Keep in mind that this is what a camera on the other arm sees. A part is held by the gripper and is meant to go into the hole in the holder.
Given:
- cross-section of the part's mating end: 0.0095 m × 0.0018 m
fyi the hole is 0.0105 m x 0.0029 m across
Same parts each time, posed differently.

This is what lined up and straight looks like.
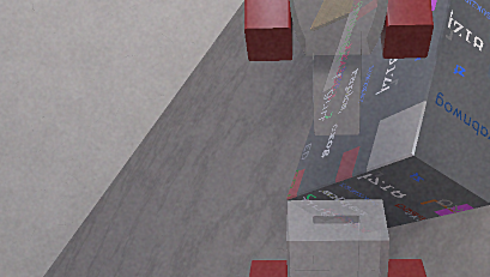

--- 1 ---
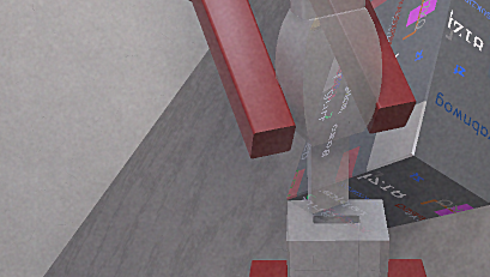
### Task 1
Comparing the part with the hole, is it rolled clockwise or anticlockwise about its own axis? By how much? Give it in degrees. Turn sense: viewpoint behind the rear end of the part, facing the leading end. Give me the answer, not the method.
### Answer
28° anticlockwise
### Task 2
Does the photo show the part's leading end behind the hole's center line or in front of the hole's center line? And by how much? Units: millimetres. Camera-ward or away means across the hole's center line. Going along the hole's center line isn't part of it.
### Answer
0.7 mm behind
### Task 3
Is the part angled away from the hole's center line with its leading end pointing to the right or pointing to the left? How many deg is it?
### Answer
0°
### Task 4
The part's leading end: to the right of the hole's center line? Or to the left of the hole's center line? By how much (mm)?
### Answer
1.8 mm left
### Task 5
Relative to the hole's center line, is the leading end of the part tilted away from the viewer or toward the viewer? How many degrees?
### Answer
0°
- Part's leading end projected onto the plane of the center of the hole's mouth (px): (328, 217)

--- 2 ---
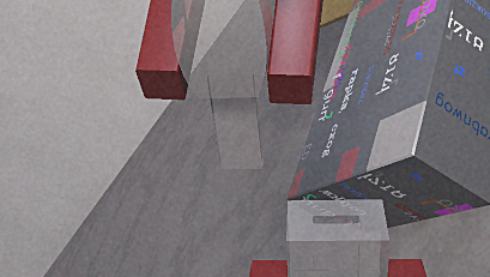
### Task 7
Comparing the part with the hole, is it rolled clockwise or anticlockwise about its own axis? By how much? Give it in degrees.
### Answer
3° clockwise
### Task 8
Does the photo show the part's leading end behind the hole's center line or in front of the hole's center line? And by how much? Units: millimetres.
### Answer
3.6 mm behind
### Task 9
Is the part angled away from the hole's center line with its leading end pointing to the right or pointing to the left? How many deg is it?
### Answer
2° right
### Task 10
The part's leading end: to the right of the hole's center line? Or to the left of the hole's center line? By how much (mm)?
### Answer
20.6 mm left
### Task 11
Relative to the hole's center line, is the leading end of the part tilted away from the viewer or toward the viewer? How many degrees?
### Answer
1° away
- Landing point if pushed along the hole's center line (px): (245, 212)

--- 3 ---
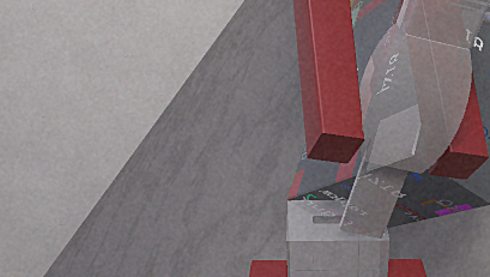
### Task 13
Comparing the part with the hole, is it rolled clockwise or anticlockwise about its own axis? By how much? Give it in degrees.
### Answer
1° anticlockwise
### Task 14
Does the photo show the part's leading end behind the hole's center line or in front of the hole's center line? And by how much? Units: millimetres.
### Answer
5.7 mm in front
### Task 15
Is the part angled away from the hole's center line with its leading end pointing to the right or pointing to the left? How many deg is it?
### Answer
16° left
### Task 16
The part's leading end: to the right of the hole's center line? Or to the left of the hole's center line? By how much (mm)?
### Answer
5.4 mm right
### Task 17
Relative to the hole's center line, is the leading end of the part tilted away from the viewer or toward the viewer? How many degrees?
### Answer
3° toward
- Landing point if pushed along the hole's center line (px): (360, 236)

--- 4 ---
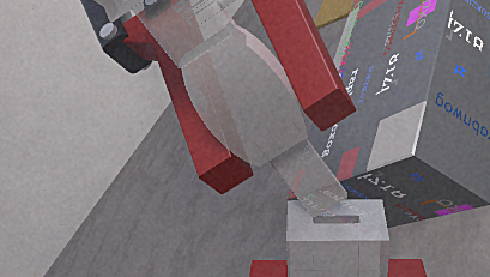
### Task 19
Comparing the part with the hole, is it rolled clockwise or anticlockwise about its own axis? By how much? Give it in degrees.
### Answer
7° anticlockwise
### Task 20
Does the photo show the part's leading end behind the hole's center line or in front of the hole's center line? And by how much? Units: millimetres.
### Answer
1.7 mm behind
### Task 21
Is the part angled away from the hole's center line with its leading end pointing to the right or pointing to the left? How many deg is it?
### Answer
32° right
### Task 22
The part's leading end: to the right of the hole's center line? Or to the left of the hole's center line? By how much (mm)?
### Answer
1.3 mm left
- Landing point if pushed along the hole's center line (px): (330, 214)

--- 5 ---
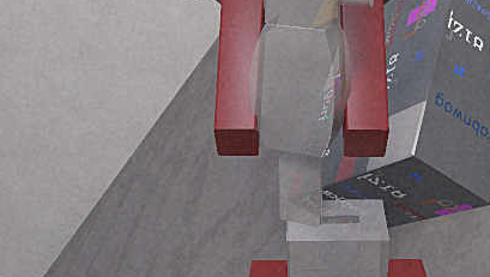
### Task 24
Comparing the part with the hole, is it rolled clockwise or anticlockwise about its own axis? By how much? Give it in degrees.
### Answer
20° clockwise
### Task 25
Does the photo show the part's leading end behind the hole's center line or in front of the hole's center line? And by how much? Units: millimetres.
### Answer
0.9 mm in front
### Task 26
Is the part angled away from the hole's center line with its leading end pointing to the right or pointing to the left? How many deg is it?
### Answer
1° left
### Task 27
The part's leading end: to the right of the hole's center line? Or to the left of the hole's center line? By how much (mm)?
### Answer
8.0 mm left
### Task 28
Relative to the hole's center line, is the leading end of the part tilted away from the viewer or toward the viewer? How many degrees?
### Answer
4° toward
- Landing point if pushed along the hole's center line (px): (300, 222)

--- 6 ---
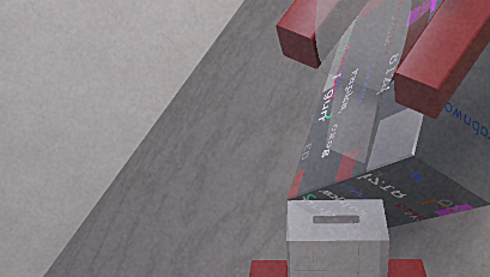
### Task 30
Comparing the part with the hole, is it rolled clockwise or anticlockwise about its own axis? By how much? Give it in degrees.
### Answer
29° clockwise
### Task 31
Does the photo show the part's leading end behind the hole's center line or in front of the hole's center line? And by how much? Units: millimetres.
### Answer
0.1 mm in front
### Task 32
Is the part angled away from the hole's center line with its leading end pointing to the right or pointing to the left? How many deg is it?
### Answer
8° left
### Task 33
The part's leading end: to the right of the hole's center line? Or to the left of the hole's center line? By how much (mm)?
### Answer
2.1 mm right
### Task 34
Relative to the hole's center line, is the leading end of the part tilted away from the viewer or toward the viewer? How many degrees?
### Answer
4° away
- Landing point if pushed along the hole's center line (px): (345, 220)

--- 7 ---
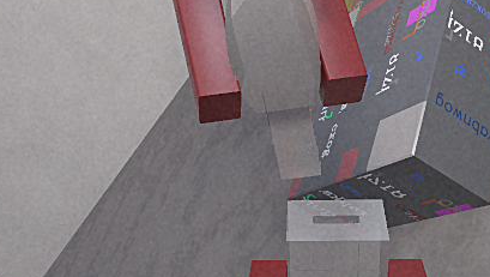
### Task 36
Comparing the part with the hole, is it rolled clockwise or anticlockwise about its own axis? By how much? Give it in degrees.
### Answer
0°
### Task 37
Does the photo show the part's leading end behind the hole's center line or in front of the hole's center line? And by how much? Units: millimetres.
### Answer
5.5 mm behind
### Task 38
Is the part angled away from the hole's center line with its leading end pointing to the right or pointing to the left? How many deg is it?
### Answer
8° right
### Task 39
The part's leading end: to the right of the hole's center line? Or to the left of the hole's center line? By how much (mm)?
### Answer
7.8 mm left
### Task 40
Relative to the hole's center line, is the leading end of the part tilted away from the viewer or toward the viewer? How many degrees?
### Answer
0°
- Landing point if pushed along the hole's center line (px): (302, 204)
